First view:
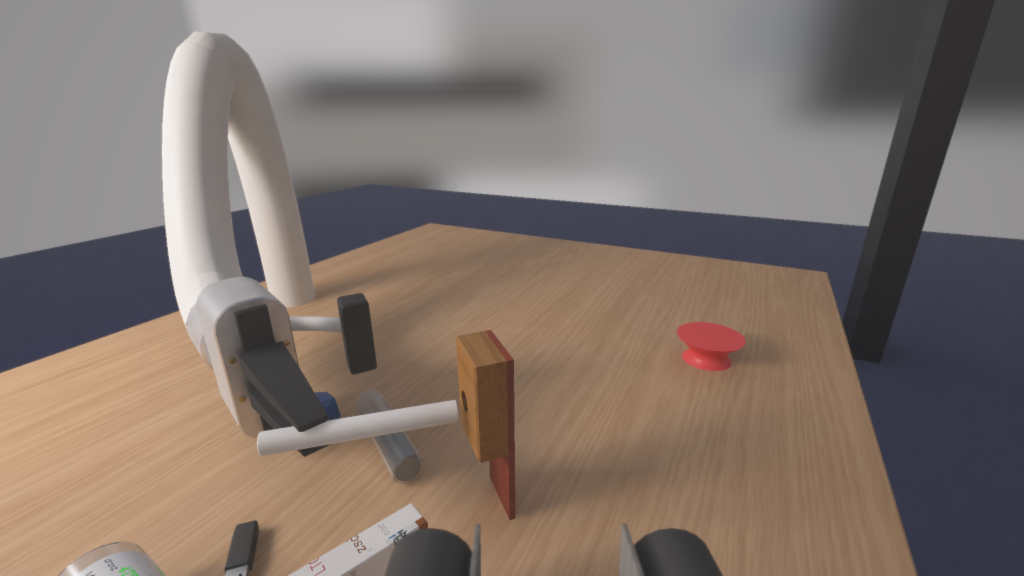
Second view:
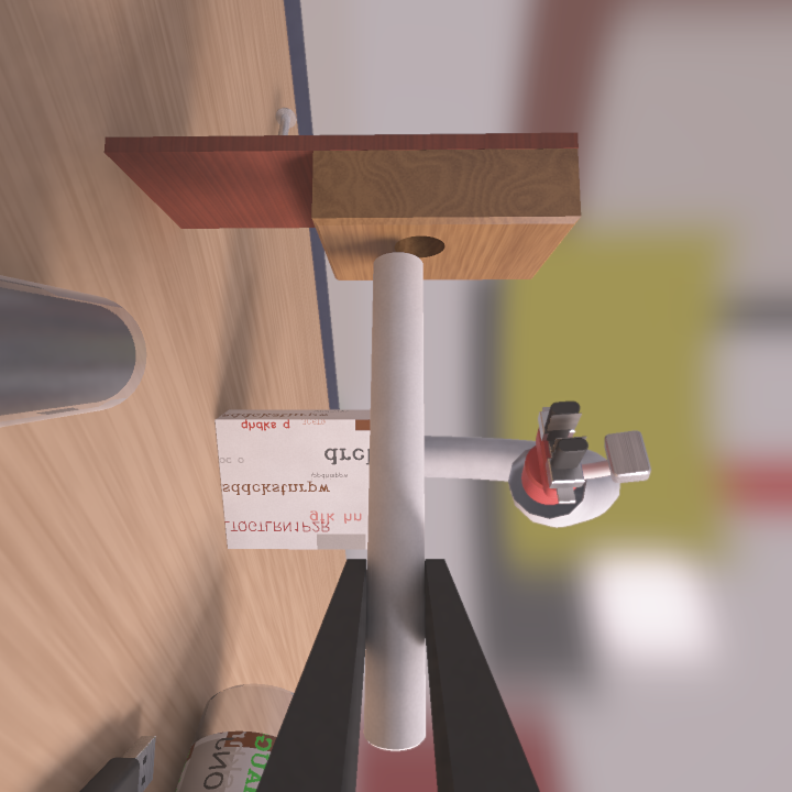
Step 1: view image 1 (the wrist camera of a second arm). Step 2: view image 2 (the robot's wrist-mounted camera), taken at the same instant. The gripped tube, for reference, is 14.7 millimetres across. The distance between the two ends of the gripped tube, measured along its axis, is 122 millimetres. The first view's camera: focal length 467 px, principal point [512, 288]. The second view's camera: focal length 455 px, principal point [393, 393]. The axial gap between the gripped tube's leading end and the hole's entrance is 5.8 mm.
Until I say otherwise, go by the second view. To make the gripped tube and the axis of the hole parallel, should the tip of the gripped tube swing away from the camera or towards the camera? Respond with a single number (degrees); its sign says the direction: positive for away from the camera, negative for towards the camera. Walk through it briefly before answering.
If it were straight, the gripped tube would be seen about 68° from end-on
It's seen about 61° from end-on
Its back end leans 68 - 61 = 7° towards the camera, so its tip points away from the camera
Final answer: -7
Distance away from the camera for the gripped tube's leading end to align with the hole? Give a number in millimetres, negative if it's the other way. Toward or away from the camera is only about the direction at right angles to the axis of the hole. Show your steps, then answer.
The second view: tip at [398, 265], hole at [419, 247]
The first view: tip at [456, 410], hole at [464, 401]
Let g be the gap along the axis, d the offset away from the second view's camera, and s the offset to the right in the second view
s ≈ -6.4 mm
In the second view it looks 4.9 mm out along the axis: 0.91 g + 0.41 d + 0.01 s = 4.9
In the first view it looks 6.5 mm out along the axis: 0.98 g - 0.16 d - 0.11 s = 6.5
Solving: g = 5.8 mm, d = -0.7 mm
Final answer: 0.7
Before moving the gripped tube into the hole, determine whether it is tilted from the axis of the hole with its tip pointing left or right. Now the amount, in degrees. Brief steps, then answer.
Tip at [398, 265]
50 mm back along its center line: [396, 433]
If it were straight, that would be at [398, 435]
The difference has a component of 0.9 px left
At about 3.61 px/mm, that's 0.9 / 3.61 = 0.2 mm
Its back end leans asin(0.2 / 50) = 0° that way
Final answer: 0°
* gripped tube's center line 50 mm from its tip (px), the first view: [380, 423]
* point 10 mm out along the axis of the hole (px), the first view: [450, 404]
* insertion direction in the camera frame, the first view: [0.93, -0.14, 0.33]
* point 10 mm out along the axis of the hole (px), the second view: [419, 279]
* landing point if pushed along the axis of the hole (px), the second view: [398, 246]
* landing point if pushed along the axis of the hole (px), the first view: [464, 408]
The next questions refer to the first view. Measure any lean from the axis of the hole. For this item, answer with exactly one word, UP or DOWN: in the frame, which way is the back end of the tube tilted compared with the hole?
UP
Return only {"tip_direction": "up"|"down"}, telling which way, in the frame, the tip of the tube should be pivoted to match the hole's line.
{"tip_direction": "up"}
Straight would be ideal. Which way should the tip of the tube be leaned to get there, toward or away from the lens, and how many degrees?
Away from the lens, 5°
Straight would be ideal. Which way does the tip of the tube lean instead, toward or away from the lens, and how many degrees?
Toward the lens, 5°
